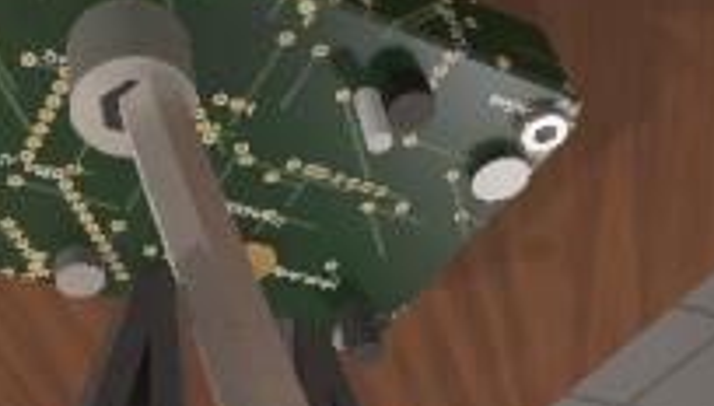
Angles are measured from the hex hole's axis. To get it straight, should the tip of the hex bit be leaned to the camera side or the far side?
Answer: Lean it 2° to the camera side.

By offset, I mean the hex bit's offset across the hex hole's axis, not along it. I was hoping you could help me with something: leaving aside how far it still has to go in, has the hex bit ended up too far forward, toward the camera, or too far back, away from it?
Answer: forward

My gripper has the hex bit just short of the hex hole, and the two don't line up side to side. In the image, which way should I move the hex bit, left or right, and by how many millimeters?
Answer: Left, 1.8 mm

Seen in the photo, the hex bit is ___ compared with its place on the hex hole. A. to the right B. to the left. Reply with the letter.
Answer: A

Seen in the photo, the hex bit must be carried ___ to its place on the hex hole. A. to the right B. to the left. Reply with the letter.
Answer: B

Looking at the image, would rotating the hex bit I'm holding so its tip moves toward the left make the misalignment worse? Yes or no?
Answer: Yes

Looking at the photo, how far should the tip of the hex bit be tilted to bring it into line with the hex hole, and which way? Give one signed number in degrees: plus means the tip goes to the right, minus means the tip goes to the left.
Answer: 9°
